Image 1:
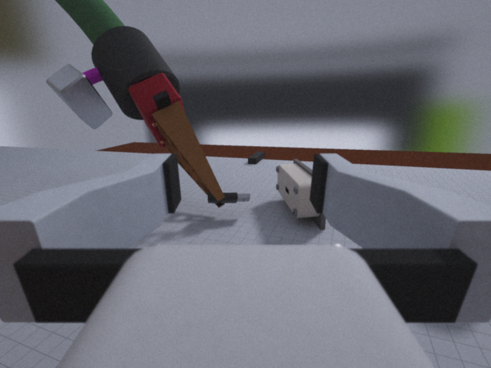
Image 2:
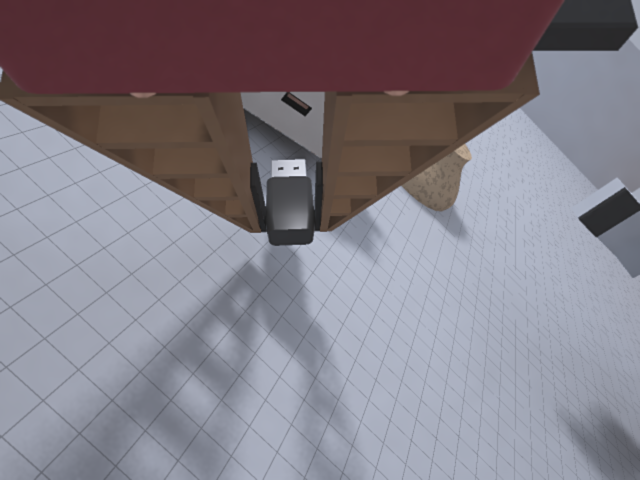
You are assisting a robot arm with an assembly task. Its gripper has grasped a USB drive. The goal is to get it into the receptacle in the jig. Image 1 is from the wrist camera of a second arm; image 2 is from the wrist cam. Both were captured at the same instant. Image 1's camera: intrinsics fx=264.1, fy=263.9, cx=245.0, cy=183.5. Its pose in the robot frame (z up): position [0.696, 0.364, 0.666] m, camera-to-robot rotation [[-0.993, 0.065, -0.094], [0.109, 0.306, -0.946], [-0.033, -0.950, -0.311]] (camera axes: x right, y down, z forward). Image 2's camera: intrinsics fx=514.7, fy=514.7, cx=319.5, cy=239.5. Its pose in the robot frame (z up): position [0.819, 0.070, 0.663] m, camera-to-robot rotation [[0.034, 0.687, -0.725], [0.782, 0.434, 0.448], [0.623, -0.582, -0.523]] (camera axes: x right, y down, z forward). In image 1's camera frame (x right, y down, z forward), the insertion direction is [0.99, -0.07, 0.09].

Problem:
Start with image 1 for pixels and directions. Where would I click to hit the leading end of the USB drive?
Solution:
x=249, y=197
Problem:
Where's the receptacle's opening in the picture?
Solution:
x=287, y=190
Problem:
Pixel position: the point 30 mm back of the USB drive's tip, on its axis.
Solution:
x=217, y=198
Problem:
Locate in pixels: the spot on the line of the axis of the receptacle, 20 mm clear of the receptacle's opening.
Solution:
x=266, y=191
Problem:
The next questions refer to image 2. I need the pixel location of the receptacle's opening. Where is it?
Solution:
x=296, y=104
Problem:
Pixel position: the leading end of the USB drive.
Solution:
x=288, y=165
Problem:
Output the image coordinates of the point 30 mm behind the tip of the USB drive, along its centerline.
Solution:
x=290, y=217
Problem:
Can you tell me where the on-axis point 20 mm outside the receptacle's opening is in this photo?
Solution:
x=296, y=130
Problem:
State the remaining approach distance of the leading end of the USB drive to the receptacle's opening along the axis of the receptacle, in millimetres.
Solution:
36.4 mm
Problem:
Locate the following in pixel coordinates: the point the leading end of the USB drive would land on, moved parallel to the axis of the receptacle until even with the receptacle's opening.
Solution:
x=289, y=112
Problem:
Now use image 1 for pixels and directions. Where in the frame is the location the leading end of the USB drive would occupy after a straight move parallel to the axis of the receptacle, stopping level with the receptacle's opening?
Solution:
x=287, y=194
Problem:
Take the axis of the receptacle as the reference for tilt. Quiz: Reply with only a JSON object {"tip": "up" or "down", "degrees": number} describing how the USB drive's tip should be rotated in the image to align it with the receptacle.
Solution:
{"tip": "up", "degrees": 3}
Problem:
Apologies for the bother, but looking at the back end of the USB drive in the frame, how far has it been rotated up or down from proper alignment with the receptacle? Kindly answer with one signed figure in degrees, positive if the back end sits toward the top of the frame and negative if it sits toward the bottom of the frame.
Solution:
+3°
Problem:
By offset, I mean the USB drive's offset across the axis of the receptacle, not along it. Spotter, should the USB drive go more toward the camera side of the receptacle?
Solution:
Yes
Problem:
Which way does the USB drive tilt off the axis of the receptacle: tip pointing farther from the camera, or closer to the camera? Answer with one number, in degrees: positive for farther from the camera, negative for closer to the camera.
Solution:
1
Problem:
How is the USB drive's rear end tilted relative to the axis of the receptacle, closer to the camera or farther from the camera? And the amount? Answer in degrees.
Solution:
Closer, 1 deg
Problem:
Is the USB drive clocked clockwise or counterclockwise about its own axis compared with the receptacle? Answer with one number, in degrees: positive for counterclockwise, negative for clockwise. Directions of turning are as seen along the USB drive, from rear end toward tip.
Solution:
38
